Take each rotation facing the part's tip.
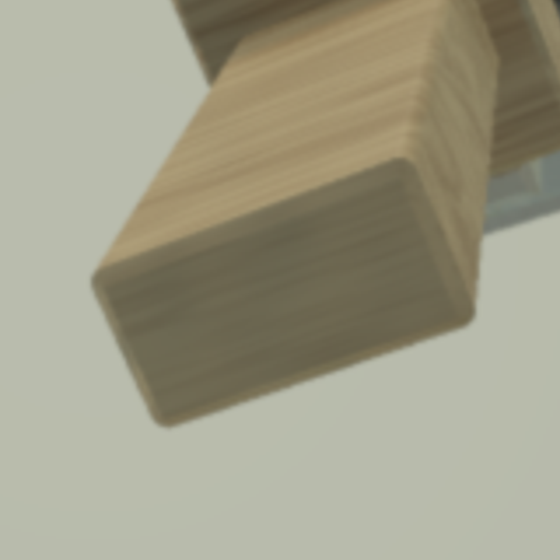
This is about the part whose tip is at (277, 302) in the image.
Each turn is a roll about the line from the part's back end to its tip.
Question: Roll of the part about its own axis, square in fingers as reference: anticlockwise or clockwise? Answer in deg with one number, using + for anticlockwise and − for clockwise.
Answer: 2

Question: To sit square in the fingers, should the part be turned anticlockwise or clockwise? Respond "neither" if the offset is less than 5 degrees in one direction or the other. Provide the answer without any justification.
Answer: neither
